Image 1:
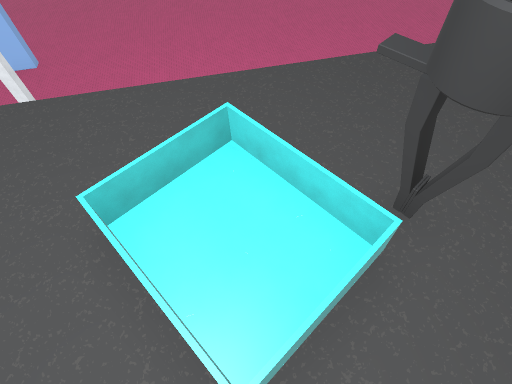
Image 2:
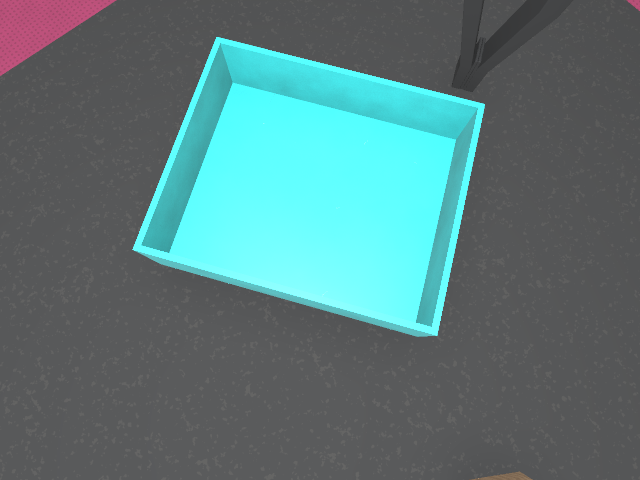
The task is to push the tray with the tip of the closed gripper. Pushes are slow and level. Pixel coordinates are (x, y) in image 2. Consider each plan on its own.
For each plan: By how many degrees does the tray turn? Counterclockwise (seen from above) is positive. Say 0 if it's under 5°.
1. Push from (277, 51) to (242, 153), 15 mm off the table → 23
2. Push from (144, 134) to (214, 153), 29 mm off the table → 0
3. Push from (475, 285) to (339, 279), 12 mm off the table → -21
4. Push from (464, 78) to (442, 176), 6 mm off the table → -16
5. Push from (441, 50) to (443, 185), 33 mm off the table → -24
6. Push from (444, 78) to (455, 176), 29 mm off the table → -21
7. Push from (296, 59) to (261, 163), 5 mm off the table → 19
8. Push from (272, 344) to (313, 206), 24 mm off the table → 0
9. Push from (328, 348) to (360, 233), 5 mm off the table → 14
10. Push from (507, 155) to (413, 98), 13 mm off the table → 21
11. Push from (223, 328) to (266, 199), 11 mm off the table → -14
